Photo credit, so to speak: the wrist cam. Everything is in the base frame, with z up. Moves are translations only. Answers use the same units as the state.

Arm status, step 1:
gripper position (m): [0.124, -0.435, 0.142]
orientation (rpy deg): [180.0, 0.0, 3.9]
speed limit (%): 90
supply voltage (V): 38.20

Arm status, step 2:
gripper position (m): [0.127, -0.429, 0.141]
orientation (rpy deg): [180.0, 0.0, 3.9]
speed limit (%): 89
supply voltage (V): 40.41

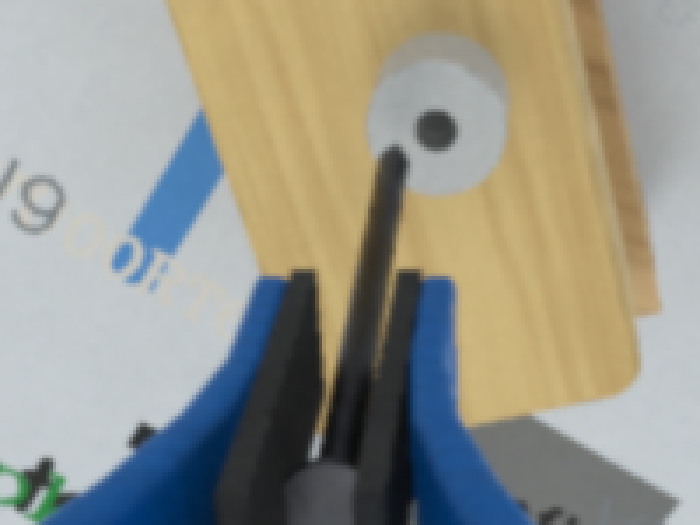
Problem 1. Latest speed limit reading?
89%
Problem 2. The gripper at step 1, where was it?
[0.124, -0.435, 0.142]
